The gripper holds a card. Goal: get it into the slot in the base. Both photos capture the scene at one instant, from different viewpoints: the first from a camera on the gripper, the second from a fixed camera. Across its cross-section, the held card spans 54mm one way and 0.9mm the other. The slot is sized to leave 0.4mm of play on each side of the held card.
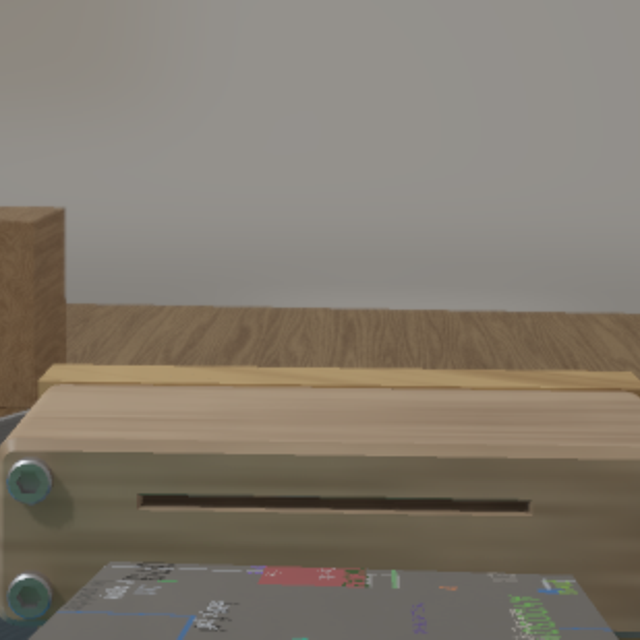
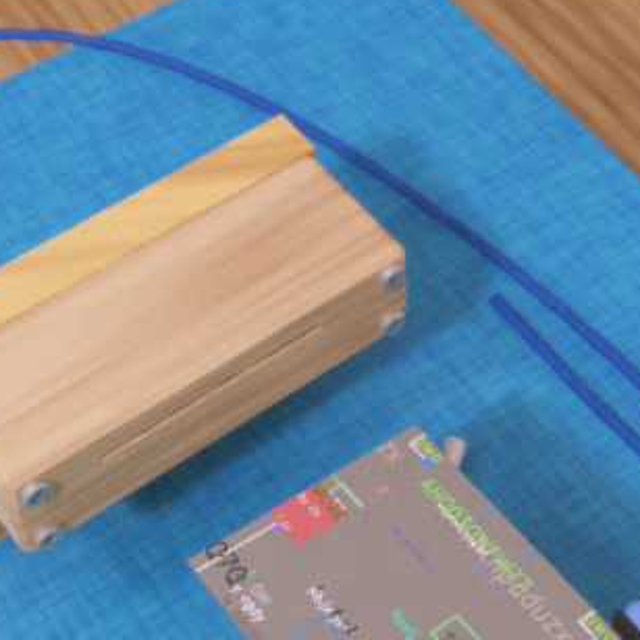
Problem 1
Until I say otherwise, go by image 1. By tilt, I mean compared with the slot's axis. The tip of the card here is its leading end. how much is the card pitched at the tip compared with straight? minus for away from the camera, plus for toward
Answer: -10°

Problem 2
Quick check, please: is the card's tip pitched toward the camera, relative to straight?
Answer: No

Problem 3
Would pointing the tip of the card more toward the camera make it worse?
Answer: No

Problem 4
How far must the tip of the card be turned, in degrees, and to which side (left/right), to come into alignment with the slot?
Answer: 2 degrees, left

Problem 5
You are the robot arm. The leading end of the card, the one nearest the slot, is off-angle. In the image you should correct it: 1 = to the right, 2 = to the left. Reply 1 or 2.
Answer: 2

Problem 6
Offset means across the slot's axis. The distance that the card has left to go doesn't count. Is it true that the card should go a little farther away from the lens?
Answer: Yes

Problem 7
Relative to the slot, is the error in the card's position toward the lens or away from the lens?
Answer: Toward the lens

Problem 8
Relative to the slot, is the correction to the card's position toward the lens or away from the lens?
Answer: Away from the lens
